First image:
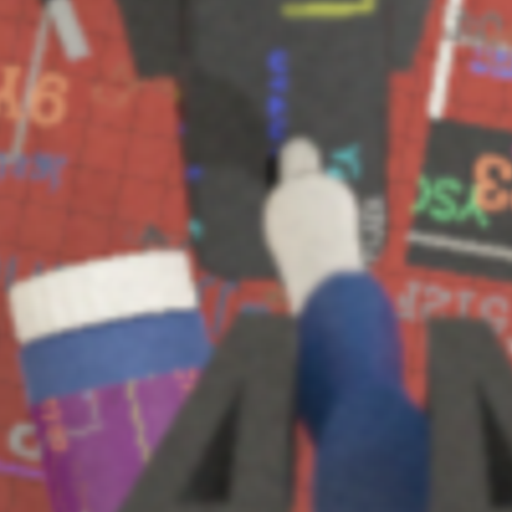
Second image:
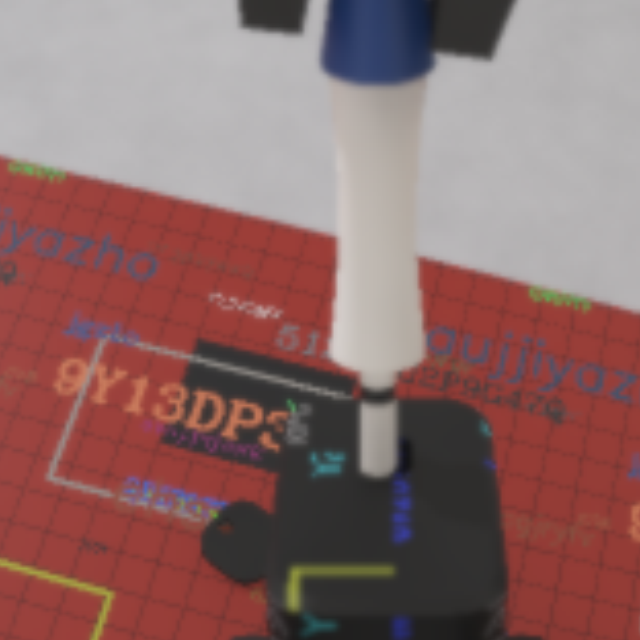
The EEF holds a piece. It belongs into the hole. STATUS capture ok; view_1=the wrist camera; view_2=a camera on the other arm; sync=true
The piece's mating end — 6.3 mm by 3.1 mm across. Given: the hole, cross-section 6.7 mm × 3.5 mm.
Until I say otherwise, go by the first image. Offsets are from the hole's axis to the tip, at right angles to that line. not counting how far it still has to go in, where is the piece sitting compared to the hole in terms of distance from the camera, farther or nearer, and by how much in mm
nearer, 0.8 mm
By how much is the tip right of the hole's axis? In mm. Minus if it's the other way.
1.6
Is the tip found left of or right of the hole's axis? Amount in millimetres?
1.6 mm right
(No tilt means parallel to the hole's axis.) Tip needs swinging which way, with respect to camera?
Away from the camera.
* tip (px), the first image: (298, 168)
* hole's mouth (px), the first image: (284, 179)
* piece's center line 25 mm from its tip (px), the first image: (328, 294)
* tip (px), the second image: (377, 459)
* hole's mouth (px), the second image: (393, 455)
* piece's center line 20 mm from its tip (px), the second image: (377, 251)
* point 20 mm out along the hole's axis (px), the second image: (393, 255)
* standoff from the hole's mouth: 0.3 mm
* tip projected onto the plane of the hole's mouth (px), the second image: (377, 462)
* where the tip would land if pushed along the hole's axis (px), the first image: (298, 167)
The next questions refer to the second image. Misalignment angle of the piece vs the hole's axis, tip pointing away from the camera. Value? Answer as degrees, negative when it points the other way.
-3.5
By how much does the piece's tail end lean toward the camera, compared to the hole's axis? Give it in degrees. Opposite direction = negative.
-3.5
